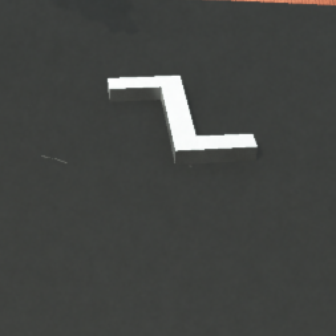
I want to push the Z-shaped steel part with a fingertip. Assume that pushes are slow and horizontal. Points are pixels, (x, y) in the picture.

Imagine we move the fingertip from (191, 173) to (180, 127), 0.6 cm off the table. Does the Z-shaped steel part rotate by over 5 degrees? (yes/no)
no
